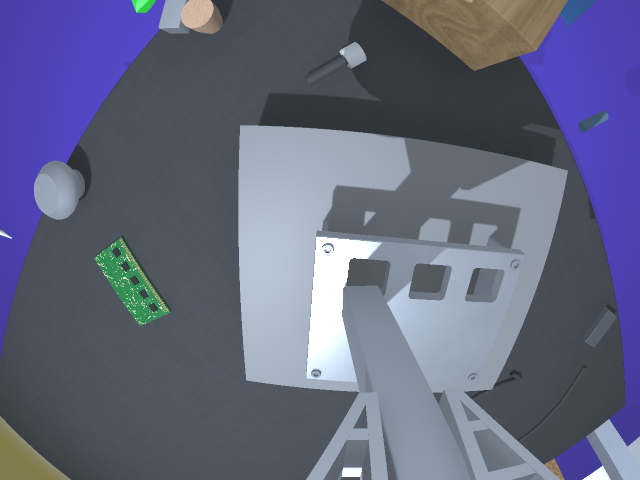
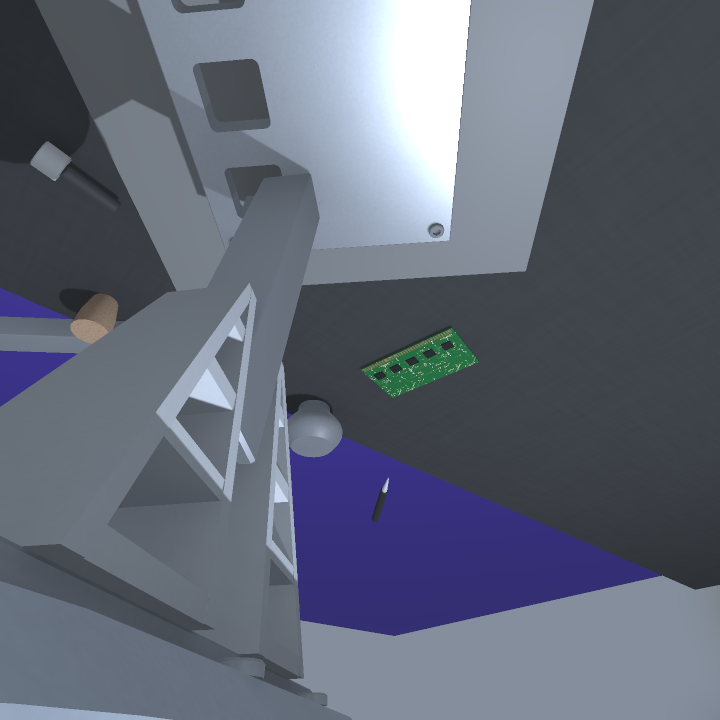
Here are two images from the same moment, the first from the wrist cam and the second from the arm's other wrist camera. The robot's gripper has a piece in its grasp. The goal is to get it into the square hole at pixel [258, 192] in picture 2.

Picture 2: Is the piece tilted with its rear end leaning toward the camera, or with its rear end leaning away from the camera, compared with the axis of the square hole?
Toward

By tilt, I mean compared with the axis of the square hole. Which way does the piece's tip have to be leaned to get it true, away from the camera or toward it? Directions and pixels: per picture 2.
Toward

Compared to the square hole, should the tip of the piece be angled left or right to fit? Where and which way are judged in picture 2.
Left.
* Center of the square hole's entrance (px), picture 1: (367, 278)
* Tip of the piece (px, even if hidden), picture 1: (359, 301)
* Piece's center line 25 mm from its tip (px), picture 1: (370, 330)
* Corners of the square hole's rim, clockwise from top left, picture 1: (349, 257), (391, 261), (384, 297), (345, 294)
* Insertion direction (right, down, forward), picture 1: [0.05, -0.34, 0.94]
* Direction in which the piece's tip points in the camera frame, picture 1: [-0.06, -0.29, 0.96]
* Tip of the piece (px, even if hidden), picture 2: (292, 198)
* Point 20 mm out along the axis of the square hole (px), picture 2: (249, 226)
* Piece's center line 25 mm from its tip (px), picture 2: (278, 235)
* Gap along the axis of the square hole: 1 mm
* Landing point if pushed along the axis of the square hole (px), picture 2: (292, 196)
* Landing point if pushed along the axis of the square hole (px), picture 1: (359, 299)

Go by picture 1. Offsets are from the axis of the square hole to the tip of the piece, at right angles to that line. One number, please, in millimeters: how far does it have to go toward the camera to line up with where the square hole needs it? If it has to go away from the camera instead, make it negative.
+10 mm

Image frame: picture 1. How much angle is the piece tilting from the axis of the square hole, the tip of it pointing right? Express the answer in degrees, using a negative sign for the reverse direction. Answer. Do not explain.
-7

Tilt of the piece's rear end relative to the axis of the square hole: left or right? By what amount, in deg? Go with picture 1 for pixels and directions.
Right, 7°
